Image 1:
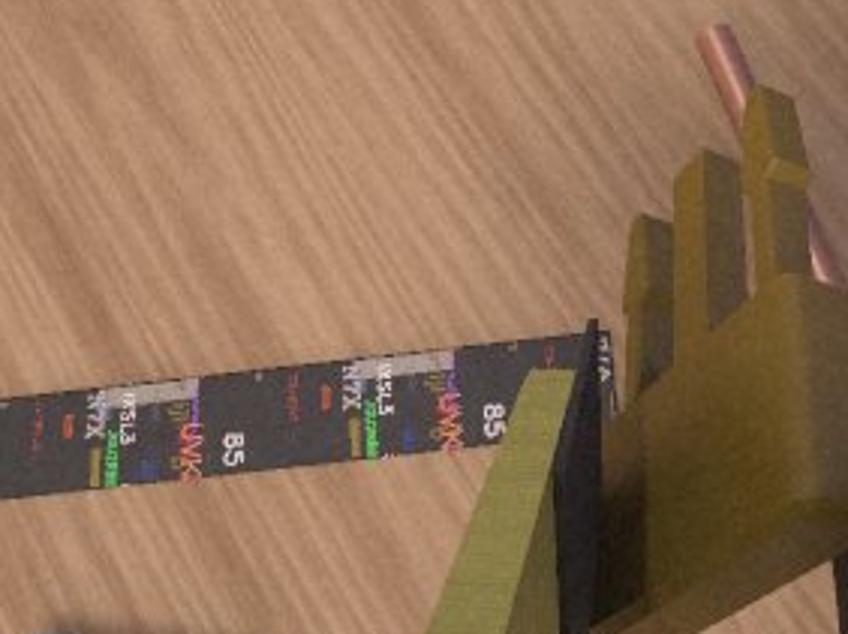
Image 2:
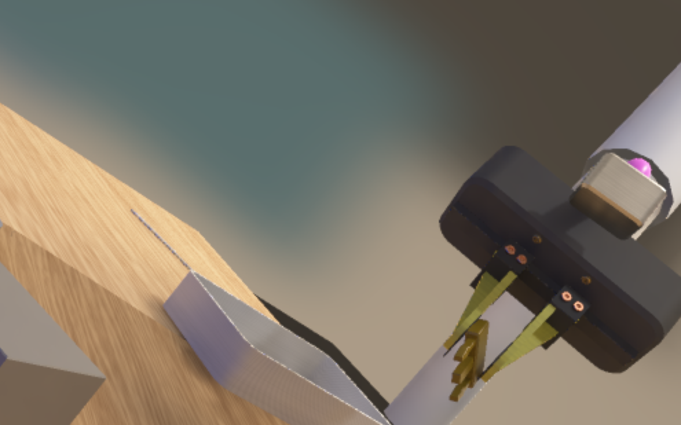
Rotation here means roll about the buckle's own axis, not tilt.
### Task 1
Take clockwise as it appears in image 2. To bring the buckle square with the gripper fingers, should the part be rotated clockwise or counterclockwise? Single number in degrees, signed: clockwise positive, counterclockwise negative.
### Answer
31.7
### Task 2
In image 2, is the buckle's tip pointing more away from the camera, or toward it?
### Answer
toward
